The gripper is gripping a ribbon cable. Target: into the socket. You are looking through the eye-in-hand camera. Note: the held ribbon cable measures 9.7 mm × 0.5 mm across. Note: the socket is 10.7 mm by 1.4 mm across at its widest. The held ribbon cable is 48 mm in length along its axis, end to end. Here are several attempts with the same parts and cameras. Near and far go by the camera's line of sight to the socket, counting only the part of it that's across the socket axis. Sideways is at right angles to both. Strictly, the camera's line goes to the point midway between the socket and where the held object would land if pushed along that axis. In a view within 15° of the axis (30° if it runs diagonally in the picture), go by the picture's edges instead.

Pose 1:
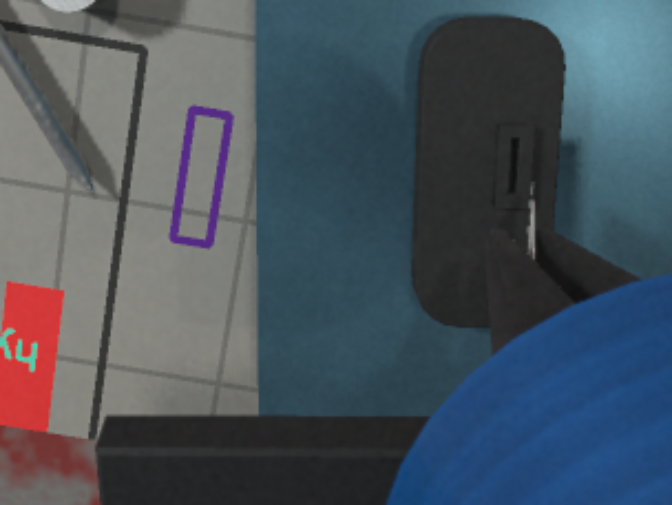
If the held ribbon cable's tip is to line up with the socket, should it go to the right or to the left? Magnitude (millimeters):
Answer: Left, 1.6 mm
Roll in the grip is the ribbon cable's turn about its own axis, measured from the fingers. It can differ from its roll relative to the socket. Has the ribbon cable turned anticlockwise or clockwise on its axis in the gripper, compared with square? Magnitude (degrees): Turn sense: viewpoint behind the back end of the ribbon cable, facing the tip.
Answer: Anticlockwise, 1°
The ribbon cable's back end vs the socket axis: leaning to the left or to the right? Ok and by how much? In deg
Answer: Left, 14°
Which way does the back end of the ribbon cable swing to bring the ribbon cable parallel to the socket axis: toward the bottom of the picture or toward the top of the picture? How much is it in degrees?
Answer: Up, 6°
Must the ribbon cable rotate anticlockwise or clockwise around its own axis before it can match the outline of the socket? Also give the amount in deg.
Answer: 0°
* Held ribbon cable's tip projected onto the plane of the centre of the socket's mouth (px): (520, 196)

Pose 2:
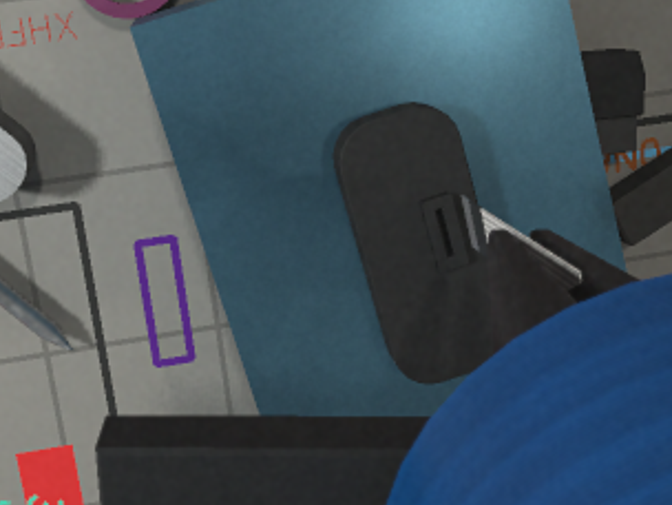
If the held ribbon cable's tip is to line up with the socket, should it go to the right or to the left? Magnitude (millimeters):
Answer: Right, 3.0 mm
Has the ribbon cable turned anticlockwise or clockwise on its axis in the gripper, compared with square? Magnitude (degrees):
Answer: Anticlockwise, 14°
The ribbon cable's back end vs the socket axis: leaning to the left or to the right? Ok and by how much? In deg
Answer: 0°
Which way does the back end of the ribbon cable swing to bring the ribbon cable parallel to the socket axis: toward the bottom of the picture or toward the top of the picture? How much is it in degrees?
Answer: 0°
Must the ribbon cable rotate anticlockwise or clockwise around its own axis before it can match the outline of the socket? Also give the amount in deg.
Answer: Anticlockwise, 2°
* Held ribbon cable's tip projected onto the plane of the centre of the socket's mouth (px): (432, 195)

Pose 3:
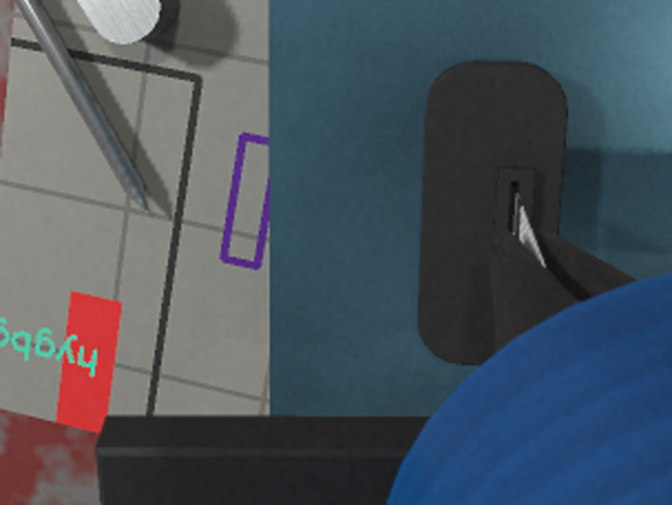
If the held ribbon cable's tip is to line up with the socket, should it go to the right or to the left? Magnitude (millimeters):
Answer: Right, 0.2 mm
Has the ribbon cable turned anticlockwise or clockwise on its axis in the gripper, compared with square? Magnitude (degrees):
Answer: 0°
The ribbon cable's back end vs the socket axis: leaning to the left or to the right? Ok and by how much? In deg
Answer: 0°
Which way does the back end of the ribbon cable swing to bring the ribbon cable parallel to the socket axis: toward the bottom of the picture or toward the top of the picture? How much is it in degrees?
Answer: 0°
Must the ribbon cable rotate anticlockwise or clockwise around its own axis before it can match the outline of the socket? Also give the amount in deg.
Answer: 0°
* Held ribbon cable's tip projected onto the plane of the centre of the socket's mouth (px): (512, 210)

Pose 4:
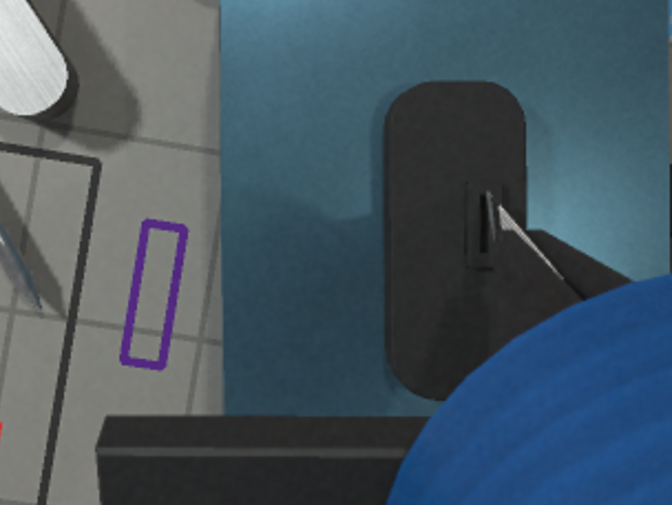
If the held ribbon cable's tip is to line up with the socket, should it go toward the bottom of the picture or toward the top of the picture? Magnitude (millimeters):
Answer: Down, 1.5 mm
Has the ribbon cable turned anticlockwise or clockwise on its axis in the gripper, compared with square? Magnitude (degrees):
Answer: Anticlockwise, 11°
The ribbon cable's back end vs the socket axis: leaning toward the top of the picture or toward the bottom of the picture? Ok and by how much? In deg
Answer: Down, 15°
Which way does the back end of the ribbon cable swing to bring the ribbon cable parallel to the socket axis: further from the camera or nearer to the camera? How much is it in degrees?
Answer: Further, 3°
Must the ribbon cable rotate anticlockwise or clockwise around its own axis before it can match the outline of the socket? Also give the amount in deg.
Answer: Clockwise, 11°
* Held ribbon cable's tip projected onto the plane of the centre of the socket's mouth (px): (485, 216)

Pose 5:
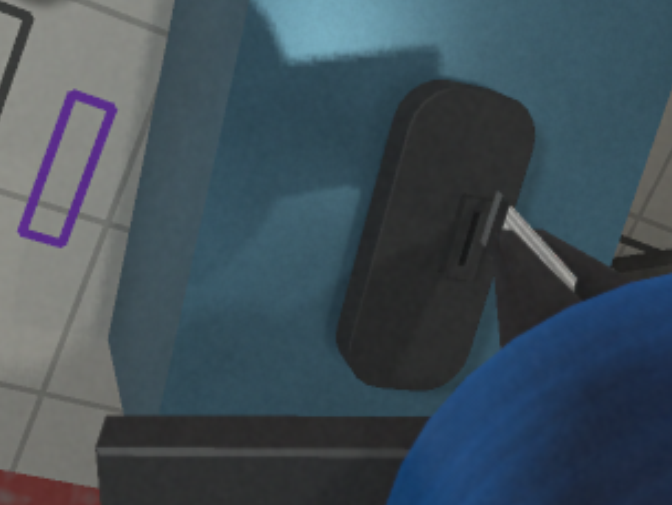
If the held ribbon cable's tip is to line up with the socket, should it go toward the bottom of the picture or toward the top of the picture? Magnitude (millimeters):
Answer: Down, 5.5 mm
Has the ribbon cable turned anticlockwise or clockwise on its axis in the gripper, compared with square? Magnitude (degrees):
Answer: Clockwise, 14°
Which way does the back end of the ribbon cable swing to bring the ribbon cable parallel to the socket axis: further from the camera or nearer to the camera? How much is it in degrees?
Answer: Further, 16°
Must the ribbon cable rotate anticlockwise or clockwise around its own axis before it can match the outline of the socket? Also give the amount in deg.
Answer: Anticlockwise, 1°
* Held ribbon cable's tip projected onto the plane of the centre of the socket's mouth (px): (483, 212)

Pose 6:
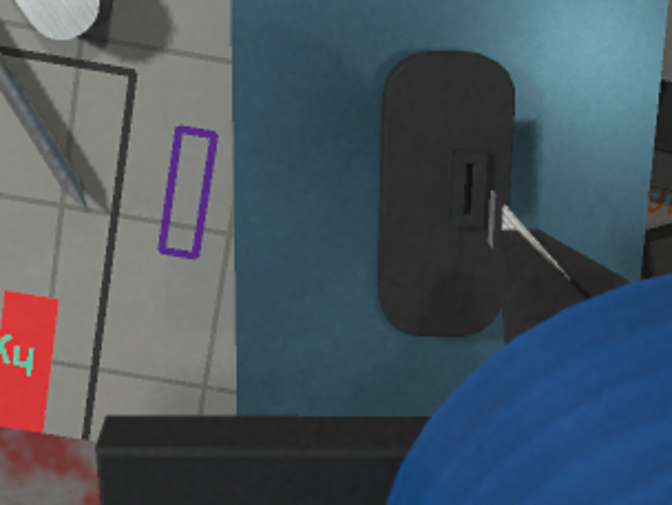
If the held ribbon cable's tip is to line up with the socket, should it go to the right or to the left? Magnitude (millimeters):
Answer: 0.0 mm
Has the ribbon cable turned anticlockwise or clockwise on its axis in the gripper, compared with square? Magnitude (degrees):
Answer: 0°
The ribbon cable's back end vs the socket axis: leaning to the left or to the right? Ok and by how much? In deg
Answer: 0°
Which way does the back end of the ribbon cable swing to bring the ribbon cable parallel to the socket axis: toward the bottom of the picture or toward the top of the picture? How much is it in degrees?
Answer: 0°
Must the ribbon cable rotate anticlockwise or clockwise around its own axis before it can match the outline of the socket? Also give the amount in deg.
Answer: 0°
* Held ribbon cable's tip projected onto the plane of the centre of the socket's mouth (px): (469, 189)

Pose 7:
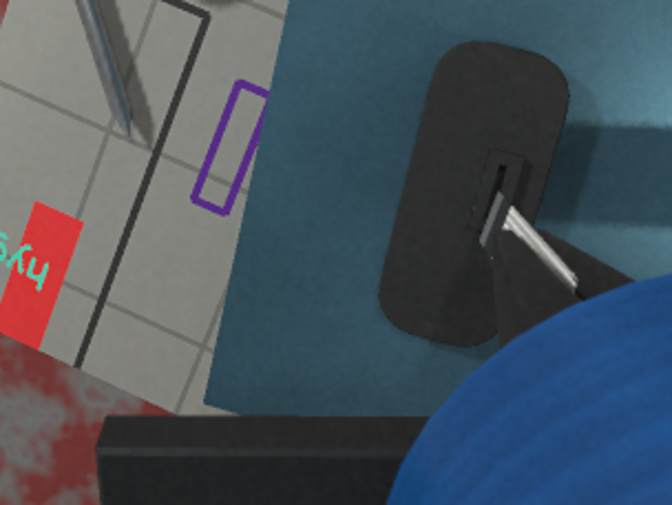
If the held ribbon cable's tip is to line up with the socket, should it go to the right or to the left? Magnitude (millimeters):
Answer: Right, 1.6 mm
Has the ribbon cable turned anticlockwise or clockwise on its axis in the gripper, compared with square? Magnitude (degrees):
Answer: Clockwise, 18°
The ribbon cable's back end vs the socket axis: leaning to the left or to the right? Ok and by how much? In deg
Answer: Right, 9°
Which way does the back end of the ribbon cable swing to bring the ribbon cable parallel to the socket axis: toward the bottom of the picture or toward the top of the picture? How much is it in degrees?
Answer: Up, 2°
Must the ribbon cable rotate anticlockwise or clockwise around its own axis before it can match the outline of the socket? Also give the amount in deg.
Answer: Anticlockwise, 5°
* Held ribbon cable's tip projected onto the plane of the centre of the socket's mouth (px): (487, 205)

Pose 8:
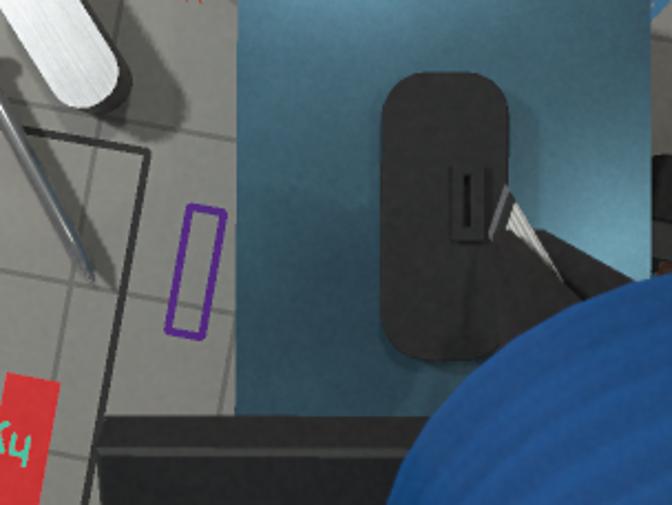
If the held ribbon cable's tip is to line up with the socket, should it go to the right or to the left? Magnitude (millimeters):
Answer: Left, 1.8 mm
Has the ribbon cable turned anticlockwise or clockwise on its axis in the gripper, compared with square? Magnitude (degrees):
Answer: Clockwise, 14°
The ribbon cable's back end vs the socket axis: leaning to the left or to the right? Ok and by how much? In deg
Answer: Left, 1°
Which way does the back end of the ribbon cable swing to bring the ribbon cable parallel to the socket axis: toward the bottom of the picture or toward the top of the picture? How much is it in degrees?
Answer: Up, 19°
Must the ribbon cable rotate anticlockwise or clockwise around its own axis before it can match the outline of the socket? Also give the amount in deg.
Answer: Anticlockwise, 14°
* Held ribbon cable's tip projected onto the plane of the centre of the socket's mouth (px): (476, 209)
